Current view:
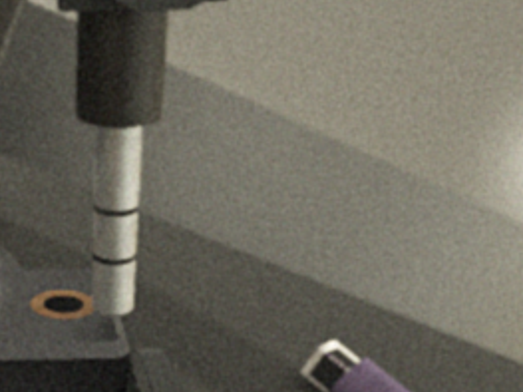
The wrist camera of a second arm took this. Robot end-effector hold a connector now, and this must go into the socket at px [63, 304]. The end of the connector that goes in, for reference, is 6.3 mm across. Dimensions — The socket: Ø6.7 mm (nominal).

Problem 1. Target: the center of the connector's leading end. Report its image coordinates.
[112, 310]
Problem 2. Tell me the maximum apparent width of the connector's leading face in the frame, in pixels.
29 px
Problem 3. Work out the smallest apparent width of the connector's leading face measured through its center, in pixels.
13 px
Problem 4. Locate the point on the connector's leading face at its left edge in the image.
[97, 310]
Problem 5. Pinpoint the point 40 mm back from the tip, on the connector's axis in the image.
[121, 39]
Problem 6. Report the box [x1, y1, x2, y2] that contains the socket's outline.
[42, 295, 84, 313]
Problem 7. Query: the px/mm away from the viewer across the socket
2.7
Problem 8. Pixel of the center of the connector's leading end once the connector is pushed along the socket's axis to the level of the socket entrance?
[111, 319]
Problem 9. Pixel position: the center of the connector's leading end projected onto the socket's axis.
[63, 295]
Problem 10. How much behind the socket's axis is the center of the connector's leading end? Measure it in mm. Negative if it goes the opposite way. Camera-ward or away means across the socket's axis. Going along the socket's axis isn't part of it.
-4.7
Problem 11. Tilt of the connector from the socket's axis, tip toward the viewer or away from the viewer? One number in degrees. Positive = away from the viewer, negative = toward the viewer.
+1
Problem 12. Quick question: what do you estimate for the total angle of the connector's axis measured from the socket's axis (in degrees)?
2 deg
